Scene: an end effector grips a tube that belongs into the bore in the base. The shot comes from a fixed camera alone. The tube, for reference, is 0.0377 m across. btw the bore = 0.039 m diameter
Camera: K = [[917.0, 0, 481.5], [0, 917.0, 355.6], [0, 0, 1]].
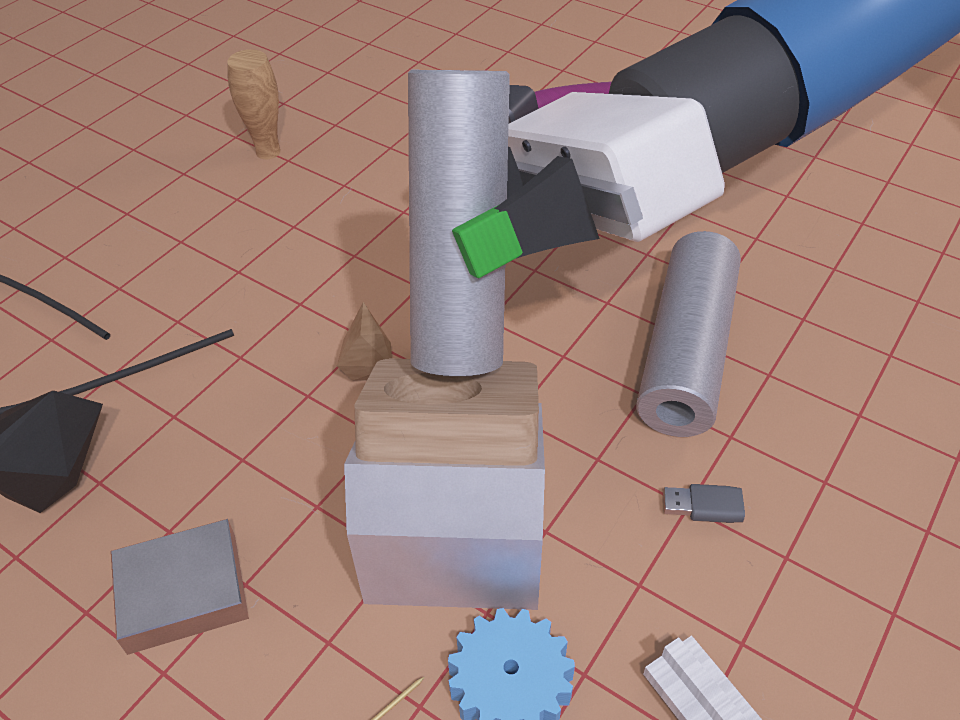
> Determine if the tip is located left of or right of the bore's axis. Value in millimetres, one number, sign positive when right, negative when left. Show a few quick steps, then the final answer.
Tip at [456, 361], bore at [432, 387]
Gap along the axis ≈ 7.9 mm
Pushed straight in, it lands at [456, 379]
Its miss has a component of 23.8 px right
Scale that way ≈ 2.48 px/mm
Offset = 23.8 / 2.48 = 9.6 mm
So: 9.6

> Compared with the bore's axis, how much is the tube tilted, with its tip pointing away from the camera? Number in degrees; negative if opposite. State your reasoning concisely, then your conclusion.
If it were straight, the tube would be seen about 73° from end-on
It's seen about 72° from end-on
Its tail end leans 73 - 72 = 1° towards the camera, so its tip points away from the camera
So: 1

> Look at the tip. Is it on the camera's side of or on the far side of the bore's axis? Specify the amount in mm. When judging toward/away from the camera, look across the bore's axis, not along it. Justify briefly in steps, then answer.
Tip at [456, 361], bore at [432, 387]
Gap along the axis ≈ 7.9 mm
Pushed straight in, it lands at [456, 379]
Its miss has a component of 8.2 px away from the camera
Scale that way ≈ 0.79 px/mm
Offset = 8.2 / 0.79 = 10.4 mm
So: 10.4 mm to the far side

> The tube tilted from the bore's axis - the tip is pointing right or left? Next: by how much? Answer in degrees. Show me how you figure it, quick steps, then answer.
Tip at [456, 361]
50 mm back along its center line: [457, 239]
If it were straight, that would be at [457, 239]
The difference has a component of 0.6 px right
At about 2.56 px/mm, that's 0.6 / 2.56 = 0.2 mm
Its tail end leans asin(0.2 / 50) = 0° that way
So: 0°
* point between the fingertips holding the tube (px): [442, 243]
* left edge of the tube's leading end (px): [410, 360]
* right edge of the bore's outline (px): [481, 387]
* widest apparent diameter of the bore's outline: 98 px
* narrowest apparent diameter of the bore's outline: 32 px
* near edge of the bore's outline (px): [432, 404]
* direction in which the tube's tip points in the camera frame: [-0.01, 0.95, 0.30]
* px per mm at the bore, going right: 2.5
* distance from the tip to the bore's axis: 14.1 mm
